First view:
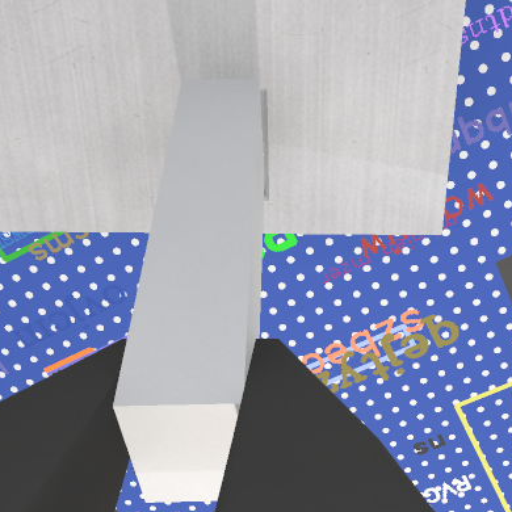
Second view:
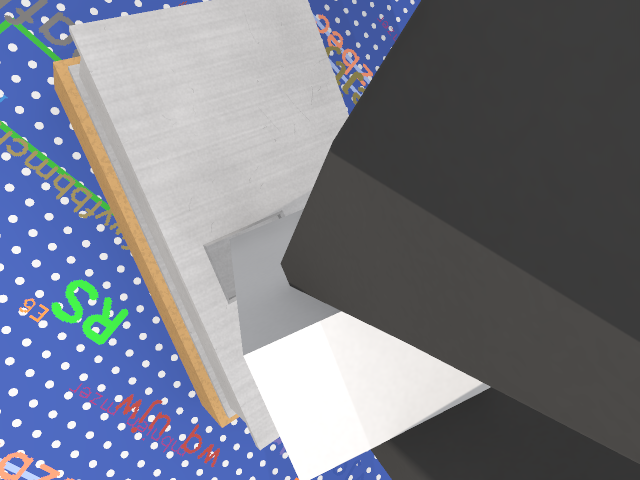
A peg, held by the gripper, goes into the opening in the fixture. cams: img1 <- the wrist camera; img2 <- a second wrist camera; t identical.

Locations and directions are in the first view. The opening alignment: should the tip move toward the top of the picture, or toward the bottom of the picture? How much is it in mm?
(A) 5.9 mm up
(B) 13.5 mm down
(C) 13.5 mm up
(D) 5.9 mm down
D

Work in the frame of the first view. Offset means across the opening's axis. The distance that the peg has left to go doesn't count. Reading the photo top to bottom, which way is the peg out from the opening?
Toward the top

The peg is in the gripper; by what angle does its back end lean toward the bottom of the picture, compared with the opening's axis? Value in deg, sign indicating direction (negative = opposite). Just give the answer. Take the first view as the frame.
19

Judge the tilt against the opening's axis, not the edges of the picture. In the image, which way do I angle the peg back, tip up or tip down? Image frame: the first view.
Tip down

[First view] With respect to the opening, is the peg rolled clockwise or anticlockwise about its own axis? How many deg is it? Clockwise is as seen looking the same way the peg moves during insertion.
anticlockwise, 1°

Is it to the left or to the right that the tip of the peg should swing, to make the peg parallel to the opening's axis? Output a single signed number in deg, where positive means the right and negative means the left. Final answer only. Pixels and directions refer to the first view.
1

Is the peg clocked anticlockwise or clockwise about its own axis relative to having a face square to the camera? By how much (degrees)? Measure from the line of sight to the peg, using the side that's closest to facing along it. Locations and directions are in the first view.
anticlockwise, 10°
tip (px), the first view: [225, 129]
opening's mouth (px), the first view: [229, 146]
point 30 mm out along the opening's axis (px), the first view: [215, 178]
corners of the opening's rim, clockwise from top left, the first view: [190, 92], [263, 93], [265, 197], [197, 196]
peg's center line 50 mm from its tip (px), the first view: [211, 262]
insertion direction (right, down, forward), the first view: [-0.01, -0.46, 0.89]
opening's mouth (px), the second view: [256, 255]
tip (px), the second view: [280, 248]
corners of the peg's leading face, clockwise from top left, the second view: [229, 239], [309, 206], [329, 258], [252, 291]
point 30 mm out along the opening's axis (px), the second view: [296, 257]
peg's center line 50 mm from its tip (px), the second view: [308, 285]
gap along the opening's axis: 7.1 mm
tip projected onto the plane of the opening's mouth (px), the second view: [271, 248]
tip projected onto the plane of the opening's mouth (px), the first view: [228, 123]

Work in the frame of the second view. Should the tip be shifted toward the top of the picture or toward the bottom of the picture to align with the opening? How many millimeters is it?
down, 2.4 mm

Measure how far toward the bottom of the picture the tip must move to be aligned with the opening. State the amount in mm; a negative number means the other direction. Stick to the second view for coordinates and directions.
2.4

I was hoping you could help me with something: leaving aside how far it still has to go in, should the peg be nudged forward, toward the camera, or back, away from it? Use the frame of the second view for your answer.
forward
